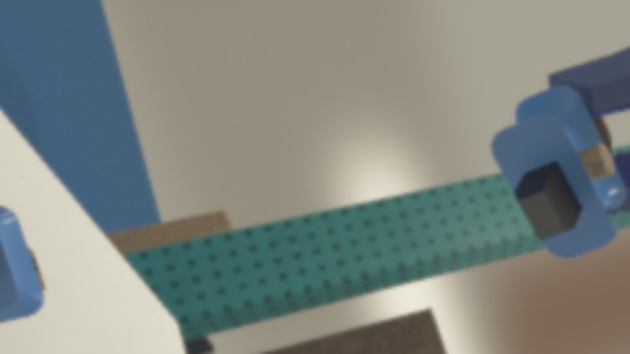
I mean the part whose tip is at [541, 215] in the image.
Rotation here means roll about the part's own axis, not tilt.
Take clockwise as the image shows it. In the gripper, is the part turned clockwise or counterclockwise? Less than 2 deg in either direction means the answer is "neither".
Counterclockwise
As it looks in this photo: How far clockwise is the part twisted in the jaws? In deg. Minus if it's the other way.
-21.3
